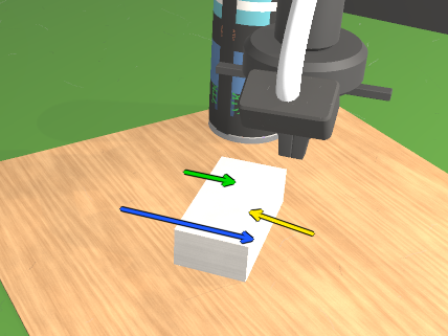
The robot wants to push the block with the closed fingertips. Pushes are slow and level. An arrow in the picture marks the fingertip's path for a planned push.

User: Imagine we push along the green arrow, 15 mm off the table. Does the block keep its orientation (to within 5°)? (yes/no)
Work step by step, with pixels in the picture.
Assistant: The push goes from [185, 172] to [232, 182].
In the picture, it goes mostly right.
The center of mass is at [232, 214].
The push's line passes above the center of mass.
Pushing right, above the center of mass, turns it clockwise.
Answer: no
